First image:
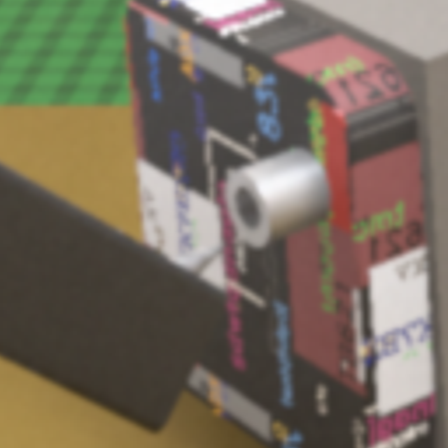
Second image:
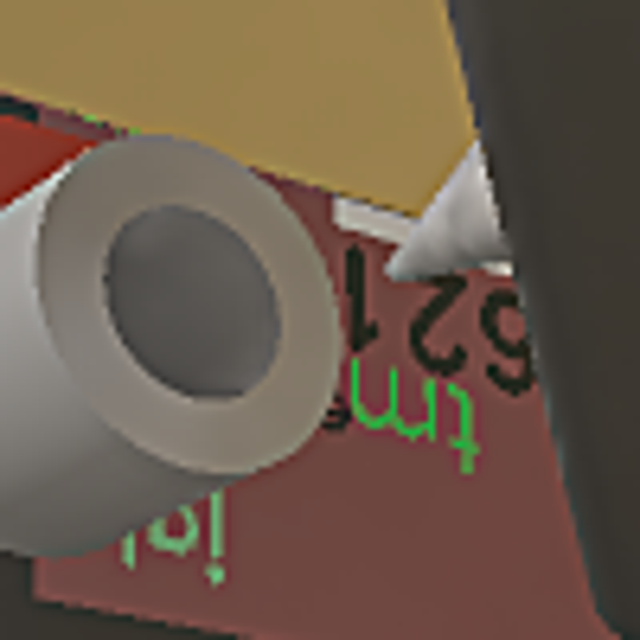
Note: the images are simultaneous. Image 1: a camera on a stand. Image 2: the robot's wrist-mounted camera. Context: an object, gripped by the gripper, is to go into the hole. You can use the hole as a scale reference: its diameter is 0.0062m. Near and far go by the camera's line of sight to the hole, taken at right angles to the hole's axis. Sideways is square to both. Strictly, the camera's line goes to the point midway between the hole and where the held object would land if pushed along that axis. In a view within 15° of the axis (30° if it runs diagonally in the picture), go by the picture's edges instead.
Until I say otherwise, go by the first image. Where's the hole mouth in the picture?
[247, 208]
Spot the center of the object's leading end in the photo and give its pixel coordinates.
[221, 247]
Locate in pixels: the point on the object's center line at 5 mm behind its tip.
[192, 263]
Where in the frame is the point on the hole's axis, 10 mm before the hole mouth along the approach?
[185, 232]
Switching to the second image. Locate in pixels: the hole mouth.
[194, 303]
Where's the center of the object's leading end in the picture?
[396, 271]
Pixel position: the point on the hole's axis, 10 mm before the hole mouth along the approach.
[382, 193]
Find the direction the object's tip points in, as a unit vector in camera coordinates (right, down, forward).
[-0.73, 0.28, 0.62]
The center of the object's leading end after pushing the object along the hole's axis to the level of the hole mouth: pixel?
[305, 321]
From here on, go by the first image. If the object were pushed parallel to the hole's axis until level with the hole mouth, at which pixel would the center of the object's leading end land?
[251, 236]
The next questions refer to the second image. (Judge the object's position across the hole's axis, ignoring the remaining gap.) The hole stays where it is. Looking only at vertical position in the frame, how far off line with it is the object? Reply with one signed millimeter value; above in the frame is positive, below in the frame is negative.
-2 mm
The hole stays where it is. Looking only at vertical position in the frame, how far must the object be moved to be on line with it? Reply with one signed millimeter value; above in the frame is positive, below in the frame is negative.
+2 mm
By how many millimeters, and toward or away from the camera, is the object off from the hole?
3 mm away from the camera.
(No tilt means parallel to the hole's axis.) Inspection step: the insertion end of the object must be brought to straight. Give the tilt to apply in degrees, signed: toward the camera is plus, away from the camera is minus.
-7°
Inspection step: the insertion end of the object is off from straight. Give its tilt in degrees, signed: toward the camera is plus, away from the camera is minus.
7°
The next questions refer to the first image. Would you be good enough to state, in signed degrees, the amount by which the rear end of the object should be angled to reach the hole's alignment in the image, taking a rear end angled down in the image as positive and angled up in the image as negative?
-7°
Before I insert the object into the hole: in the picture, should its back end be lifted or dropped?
Lifted
